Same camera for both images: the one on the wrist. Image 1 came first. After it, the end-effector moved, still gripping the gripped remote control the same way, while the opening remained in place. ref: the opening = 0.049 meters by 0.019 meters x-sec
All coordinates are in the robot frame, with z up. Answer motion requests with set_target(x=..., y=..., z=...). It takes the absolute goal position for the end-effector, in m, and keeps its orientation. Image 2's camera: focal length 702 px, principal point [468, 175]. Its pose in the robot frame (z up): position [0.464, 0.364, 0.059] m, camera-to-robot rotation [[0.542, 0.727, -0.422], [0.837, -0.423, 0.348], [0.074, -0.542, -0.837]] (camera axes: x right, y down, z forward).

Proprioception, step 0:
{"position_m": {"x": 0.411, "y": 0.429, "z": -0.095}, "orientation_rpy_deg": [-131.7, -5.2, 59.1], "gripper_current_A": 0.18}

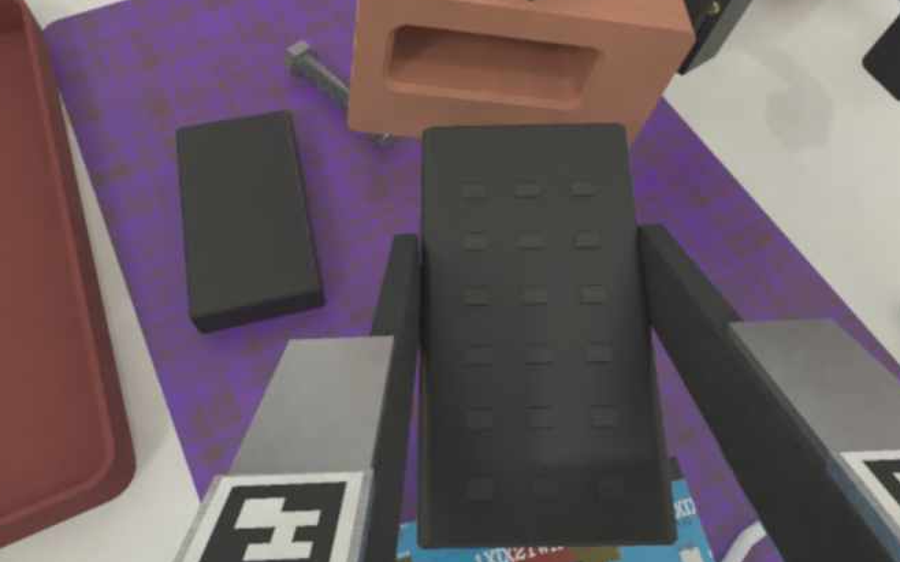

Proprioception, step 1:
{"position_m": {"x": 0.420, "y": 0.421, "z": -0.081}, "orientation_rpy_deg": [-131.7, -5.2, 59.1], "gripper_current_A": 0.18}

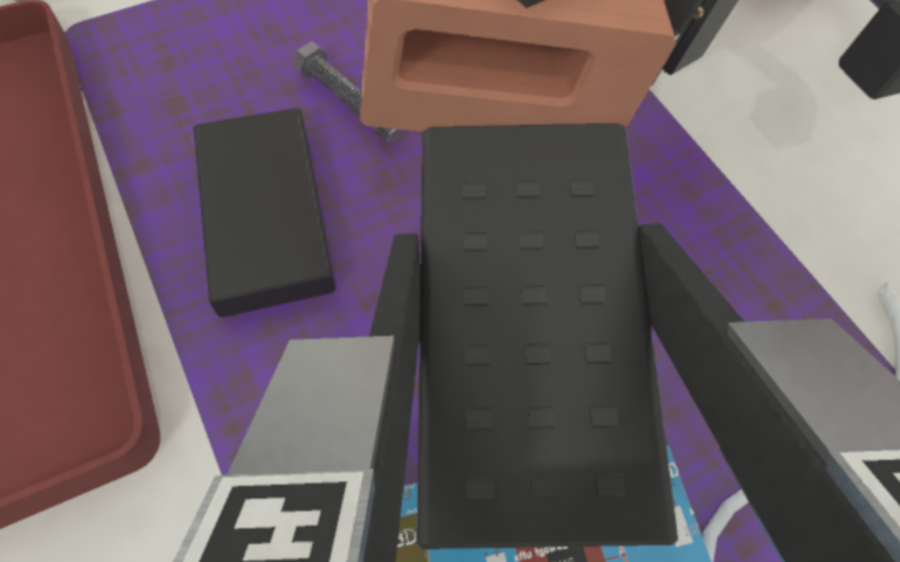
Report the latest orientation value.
[-131.7, -5.2, 59.1]
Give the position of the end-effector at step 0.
{"x": 0.411, "y": 0.429, "z": -0.095}
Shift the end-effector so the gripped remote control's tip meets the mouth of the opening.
set_target(x=0.396, y=0.429, z=-0.084)
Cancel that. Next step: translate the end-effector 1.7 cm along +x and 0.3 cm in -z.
set_target(x=0.437, y=0.421, z=-0.084)
